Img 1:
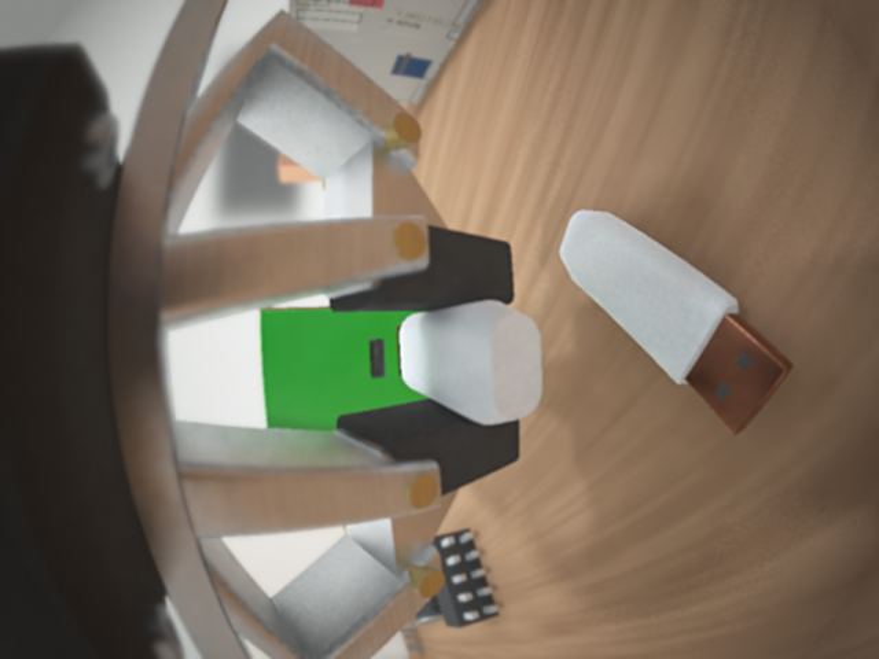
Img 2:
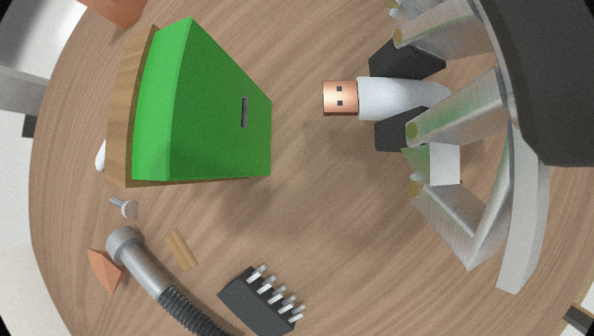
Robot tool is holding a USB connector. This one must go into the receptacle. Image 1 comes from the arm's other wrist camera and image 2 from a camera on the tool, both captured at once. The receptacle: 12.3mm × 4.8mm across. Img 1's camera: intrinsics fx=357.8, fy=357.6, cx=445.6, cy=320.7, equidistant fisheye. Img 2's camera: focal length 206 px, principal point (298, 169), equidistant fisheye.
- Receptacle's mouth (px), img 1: (377, 358)
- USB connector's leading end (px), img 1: (406, 349)
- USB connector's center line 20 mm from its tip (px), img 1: (433, 354)
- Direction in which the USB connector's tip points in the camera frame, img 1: [-0.36, 0.03, 0.93]
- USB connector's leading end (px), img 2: (323, 98)
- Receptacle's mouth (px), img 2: (244, 111)
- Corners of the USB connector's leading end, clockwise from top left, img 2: (322, 80), (322, 85), (323, 116), (323, 112)
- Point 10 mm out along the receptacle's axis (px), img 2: (270, 109)
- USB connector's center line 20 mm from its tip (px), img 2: (379, 98)
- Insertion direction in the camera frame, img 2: [-0.99, 0.00, 0.17]
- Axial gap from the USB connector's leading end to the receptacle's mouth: 28.1 mm
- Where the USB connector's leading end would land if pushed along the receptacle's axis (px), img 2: (247, 103)
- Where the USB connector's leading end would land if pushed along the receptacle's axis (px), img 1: (383, 345)
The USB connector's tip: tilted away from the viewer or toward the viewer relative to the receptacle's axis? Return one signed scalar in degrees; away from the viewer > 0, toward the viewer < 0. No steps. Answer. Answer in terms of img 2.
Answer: 0
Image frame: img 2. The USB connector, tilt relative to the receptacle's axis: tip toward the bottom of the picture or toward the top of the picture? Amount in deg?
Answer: 0°
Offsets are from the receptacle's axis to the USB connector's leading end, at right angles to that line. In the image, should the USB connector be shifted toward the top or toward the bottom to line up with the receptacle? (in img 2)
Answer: Toward the bottom
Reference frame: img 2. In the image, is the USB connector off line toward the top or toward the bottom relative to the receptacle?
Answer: Toward the top
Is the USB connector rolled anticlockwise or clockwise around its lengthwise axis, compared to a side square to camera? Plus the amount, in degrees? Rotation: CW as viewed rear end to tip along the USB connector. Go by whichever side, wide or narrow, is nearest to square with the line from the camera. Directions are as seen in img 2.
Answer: Clockwise, 20°
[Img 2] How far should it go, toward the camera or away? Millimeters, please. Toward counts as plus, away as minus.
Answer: +3.3 mm
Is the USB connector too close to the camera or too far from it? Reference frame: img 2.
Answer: Too far
